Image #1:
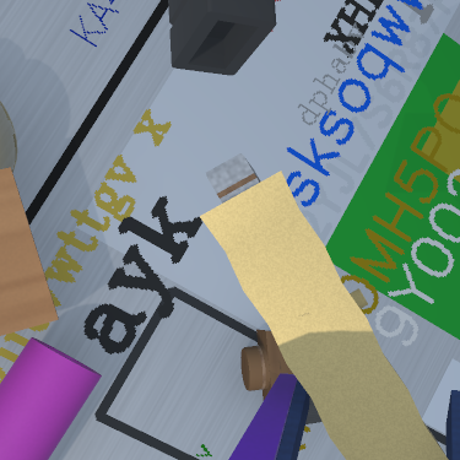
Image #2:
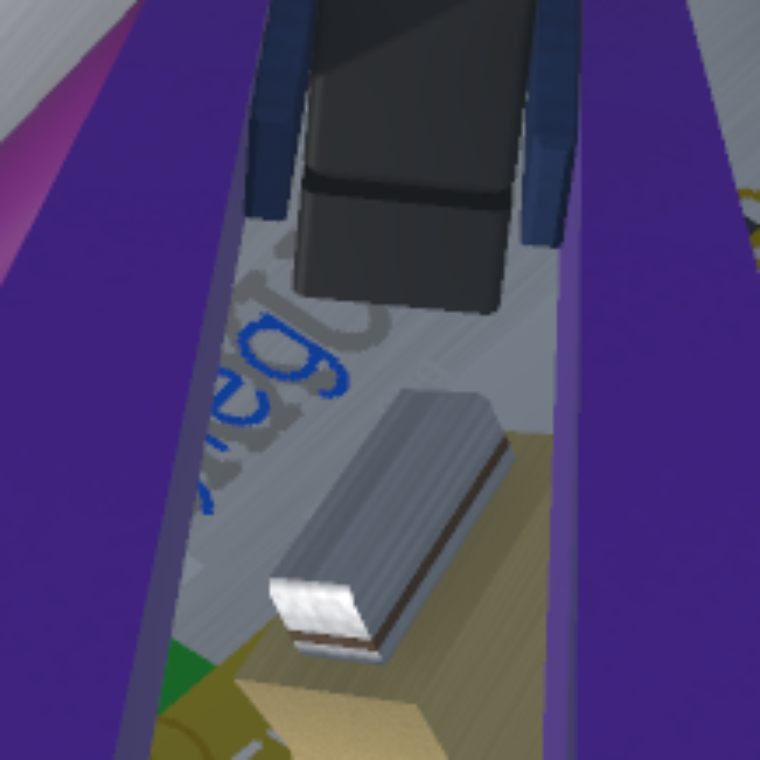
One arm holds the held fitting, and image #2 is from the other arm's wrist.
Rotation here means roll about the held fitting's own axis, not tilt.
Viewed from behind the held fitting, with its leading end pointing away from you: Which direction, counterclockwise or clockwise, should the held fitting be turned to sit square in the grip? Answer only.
counterclockwise
